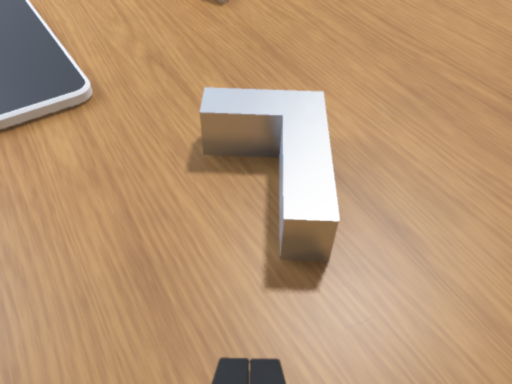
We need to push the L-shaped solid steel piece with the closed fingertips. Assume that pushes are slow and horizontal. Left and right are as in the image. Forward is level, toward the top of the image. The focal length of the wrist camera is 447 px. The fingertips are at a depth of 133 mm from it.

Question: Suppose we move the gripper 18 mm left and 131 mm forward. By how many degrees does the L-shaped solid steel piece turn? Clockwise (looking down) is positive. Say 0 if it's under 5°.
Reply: 19

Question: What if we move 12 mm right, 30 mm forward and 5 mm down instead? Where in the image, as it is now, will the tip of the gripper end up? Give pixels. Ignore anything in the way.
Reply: [283, 299]
